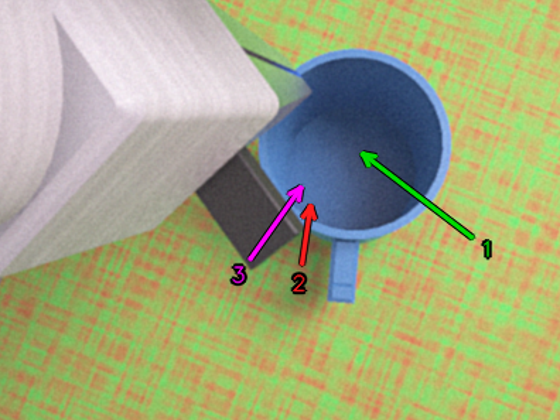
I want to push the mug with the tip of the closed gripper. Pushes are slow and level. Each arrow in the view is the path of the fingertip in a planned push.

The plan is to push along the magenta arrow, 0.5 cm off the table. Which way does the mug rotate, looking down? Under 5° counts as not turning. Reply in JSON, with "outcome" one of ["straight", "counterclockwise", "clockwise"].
{"outcome": "clockwise"}
